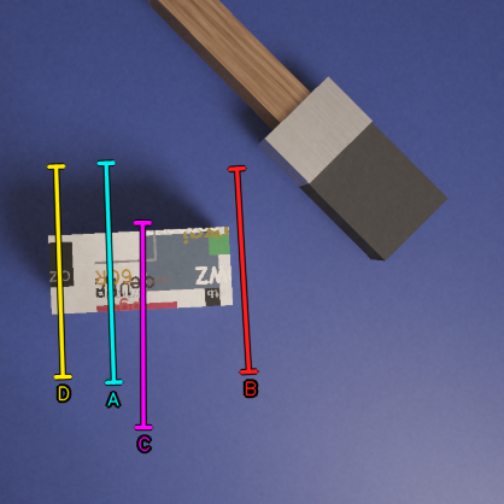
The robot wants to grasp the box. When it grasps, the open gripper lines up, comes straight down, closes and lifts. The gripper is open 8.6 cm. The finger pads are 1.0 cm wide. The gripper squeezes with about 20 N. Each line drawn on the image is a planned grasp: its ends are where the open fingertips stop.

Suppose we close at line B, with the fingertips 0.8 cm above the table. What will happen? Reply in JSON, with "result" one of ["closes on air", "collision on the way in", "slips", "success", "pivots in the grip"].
{"result": "closes on air"}
